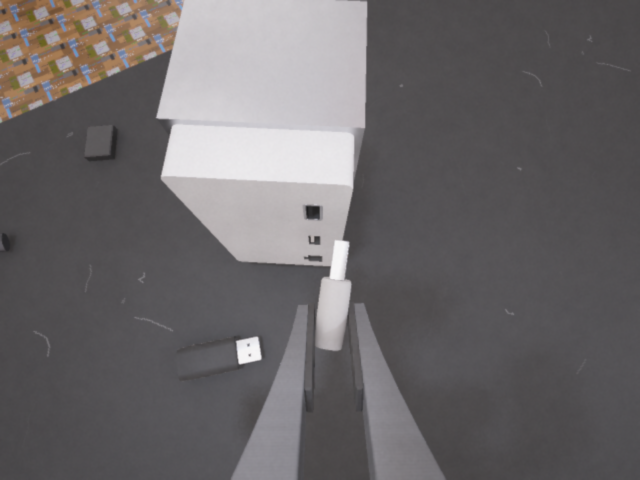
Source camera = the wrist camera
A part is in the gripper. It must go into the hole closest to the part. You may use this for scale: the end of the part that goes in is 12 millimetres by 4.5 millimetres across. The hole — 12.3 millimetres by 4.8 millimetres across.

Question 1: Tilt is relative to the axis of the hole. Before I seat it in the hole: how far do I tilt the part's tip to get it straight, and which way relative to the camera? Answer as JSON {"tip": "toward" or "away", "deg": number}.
{"tip": "away", "deg": 14}
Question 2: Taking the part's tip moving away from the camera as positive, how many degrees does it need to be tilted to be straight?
14°
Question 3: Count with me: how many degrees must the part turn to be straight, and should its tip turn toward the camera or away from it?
14 degrees, away from the camera.
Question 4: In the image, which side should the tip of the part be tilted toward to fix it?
Left
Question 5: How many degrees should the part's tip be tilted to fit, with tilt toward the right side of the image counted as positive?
-5°
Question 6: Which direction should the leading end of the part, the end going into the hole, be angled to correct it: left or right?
left
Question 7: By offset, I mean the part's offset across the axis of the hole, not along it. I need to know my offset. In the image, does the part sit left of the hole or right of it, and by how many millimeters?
Right of it, 9.9 mm
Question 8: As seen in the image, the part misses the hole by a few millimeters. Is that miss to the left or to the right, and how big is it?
To the right, 9.9 mm
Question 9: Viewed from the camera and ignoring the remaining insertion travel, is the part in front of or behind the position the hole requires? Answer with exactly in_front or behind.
in_front
